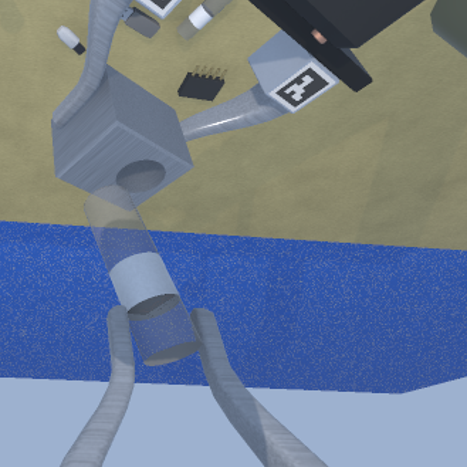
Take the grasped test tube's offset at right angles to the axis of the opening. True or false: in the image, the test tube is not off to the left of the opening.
False

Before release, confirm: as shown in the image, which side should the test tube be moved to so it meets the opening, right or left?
Right

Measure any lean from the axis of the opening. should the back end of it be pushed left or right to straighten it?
left

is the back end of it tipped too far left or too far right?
right

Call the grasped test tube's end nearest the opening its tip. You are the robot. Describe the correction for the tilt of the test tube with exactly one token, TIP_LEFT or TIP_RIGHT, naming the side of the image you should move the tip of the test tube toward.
TIP_RIGHT

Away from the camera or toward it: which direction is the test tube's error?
Toward the camera.

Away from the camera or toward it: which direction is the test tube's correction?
Away from the camera.
